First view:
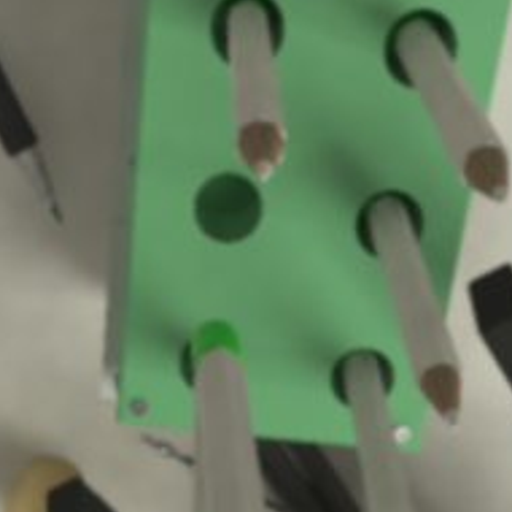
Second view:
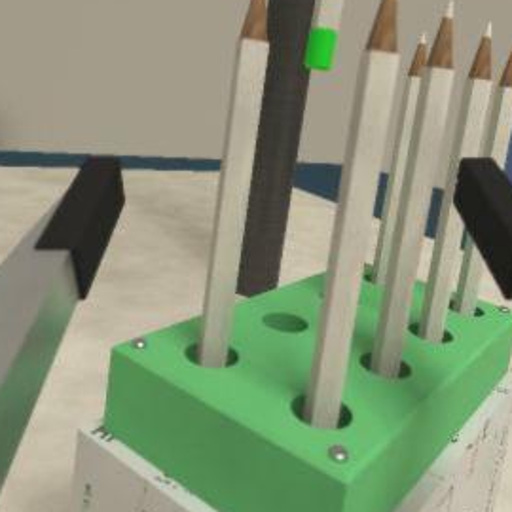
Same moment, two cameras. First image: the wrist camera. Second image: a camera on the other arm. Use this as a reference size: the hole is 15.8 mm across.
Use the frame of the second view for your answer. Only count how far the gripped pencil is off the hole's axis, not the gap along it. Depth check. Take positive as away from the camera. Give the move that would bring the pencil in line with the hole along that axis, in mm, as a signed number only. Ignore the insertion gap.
-3.7

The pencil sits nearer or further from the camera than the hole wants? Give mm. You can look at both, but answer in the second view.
Further, 3.7 mm.

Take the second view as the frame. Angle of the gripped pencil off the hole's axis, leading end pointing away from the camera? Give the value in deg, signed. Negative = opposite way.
2
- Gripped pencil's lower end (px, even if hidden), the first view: (215, 341)
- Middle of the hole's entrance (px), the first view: (228, 208)
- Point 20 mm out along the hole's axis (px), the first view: (229, 236)
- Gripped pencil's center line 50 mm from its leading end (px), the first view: (231, 472)
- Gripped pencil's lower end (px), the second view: (316, 69)
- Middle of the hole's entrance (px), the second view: (285, 322)
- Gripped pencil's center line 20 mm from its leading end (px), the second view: (328, 6)
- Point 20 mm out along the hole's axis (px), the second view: (293, 265)
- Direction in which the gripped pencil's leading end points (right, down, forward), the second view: [-0.16, 0.97, 0.19]
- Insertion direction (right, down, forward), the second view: [-0.14, 0.98, 0.15]
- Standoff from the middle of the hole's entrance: 85.0 mm
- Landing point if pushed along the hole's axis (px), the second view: (280, 317)
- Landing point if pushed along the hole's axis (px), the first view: (213, 197)

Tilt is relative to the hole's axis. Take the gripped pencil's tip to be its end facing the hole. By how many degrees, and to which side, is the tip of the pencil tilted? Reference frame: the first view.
2° to the left

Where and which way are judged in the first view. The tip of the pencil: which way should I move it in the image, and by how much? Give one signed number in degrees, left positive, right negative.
-2°
